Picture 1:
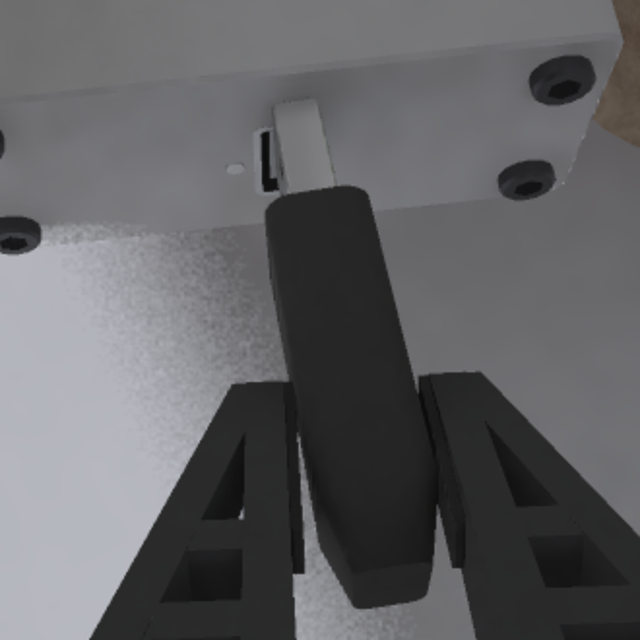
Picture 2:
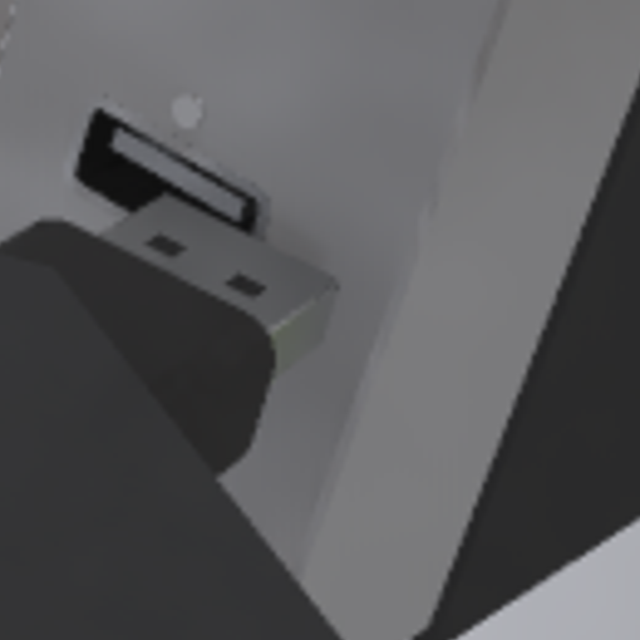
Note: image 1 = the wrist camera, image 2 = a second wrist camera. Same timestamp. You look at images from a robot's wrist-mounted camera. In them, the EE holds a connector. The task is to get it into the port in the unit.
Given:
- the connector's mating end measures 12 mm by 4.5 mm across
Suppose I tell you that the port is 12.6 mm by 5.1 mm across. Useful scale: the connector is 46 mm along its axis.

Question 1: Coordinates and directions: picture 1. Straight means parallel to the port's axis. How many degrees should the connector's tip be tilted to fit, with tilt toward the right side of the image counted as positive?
3°
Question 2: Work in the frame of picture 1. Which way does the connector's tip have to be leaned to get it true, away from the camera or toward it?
Toward
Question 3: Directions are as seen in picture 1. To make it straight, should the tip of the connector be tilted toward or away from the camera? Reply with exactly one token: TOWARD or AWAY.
TOWARD
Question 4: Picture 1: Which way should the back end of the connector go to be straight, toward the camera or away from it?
Away from the camera, by 6°.
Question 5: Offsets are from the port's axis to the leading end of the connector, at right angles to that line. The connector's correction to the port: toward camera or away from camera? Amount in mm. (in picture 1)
Away from camera, 7 mm.
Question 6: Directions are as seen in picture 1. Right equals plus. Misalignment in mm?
1 mm
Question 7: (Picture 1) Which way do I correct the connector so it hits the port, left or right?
left
